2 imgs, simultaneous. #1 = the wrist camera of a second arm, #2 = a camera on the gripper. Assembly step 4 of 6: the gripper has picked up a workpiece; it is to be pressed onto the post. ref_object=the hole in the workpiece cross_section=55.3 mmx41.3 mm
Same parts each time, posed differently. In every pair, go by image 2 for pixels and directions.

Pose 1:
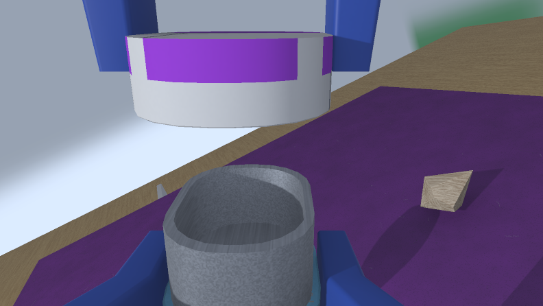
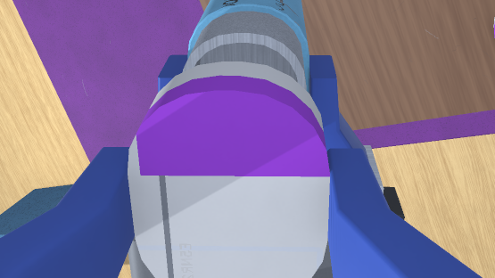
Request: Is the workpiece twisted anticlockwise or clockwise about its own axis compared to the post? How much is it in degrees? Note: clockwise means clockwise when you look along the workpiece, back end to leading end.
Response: 0°

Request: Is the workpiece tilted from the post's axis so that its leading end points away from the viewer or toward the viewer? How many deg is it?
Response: 0°

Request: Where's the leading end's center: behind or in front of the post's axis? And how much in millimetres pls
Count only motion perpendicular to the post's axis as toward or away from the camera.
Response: 0 mm

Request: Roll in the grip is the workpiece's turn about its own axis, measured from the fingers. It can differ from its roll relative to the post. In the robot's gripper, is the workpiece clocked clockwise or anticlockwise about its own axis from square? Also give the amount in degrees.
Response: 0°

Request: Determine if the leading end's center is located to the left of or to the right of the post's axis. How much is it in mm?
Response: 0 mm
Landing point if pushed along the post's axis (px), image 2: x=244, y=111
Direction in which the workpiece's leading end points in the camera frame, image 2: [0.02, -0.31, 0.95]

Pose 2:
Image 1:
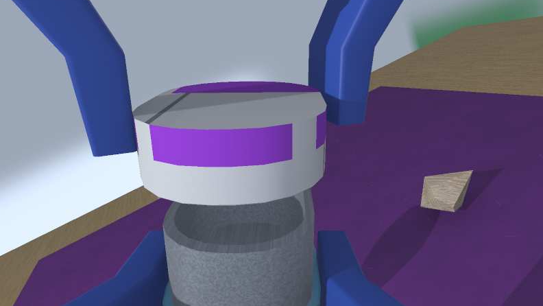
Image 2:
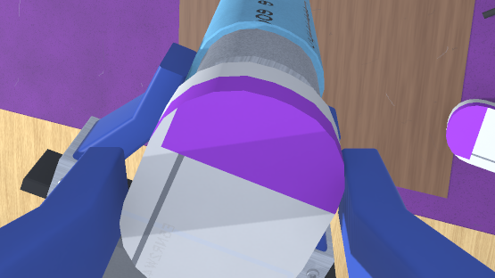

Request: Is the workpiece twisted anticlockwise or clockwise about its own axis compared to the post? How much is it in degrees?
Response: 0°

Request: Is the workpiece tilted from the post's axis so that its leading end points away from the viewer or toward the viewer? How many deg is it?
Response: 0°

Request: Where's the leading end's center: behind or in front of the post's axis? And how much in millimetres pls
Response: In front, 1 mm

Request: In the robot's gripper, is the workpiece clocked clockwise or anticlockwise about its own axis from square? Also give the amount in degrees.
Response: Clockwise, 24°

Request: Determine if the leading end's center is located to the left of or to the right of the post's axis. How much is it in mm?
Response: Left, 1 mm
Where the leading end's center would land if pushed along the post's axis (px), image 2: x=240, y=139
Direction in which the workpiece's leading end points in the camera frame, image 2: [0.03, -0.31, 0.95]

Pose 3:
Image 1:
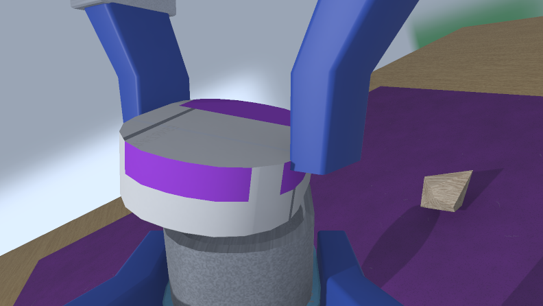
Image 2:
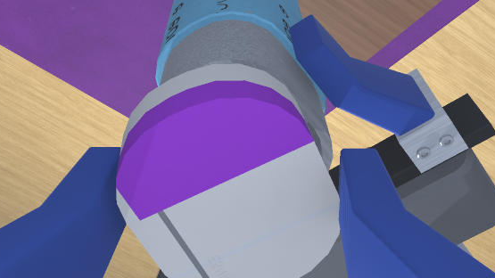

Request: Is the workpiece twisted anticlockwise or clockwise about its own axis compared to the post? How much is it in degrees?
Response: Clockwise, 13°

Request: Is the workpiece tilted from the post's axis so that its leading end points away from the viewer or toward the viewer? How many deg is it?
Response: Away, 4°

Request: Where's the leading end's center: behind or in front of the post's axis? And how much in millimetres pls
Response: Behind, 2 mm

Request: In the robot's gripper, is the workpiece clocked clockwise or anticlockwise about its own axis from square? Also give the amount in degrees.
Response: Anticlockwise, 22°

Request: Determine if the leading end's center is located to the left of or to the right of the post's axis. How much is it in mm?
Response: Left, 4 mm
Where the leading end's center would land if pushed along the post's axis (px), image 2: x=229, y=149
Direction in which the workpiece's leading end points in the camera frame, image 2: [-0.18, -0.37, 0.91]

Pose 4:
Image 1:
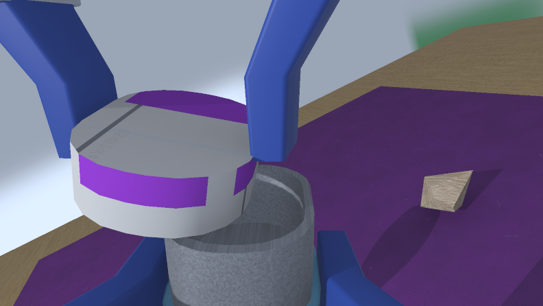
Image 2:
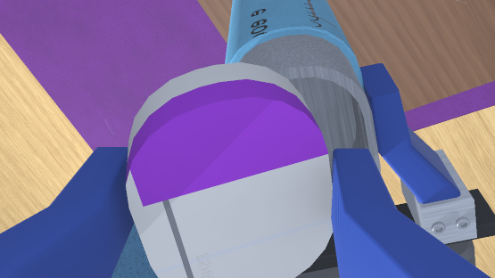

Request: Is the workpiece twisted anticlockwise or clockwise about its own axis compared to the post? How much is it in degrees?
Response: Clockwise, 3°

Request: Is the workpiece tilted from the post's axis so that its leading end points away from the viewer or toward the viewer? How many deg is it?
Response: Toward, 4°

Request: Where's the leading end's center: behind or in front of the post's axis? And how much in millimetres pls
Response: In front, 2 mm

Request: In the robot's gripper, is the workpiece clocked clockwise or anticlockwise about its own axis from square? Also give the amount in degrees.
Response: Anticlockwise, 8°

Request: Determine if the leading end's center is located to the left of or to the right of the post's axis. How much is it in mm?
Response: Left, 21 mm
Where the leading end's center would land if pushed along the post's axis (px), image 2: x=229, y=152
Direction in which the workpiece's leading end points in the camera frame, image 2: [-0.23, -0.38, 0.90]

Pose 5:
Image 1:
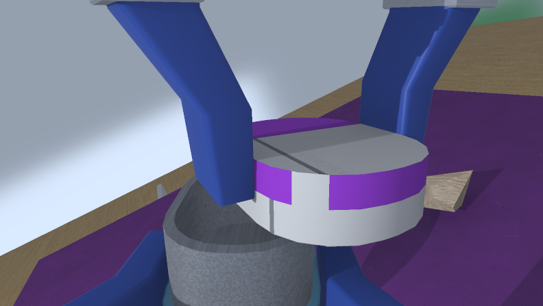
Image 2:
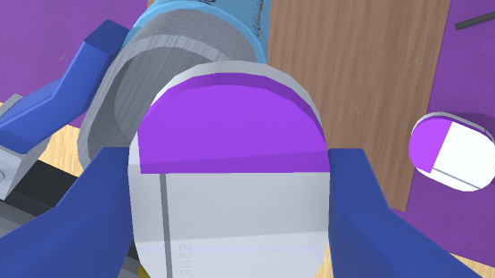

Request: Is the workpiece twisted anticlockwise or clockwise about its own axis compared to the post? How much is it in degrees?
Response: Anticlockwise, 29°

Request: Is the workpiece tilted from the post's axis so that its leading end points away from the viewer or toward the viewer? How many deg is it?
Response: Away, 3°

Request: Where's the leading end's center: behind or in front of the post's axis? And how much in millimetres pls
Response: Behind, 4 mm

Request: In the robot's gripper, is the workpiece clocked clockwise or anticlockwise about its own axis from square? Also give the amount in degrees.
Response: 0°

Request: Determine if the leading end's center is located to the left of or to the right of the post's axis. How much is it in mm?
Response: Right, 20 mm
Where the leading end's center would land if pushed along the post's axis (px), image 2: x=235, y=163
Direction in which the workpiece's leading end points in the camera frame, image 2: [0.00, -0.25, 0.97]

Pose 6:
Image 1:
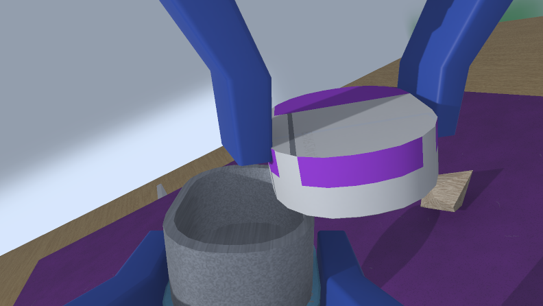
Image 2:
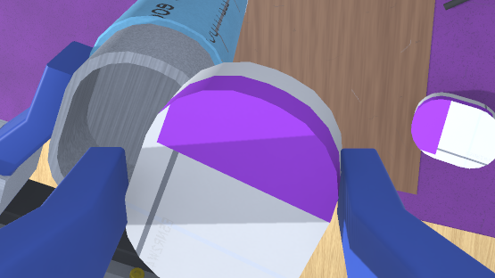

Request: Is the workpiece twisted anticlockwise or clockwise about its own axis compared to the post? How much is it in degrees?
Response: Anticlockwise, 1°

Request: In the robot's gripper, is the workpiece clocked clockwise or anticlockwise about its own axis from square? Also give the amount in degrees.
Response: Clockwise, 22°

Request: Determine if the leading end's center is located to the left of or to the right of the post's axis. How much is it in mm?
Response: Right, 31 mm
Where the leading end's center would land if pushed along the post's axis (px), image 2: x=243, y=151
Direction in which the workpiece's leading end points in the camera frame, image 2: [0.19, -0.30, 0.93]
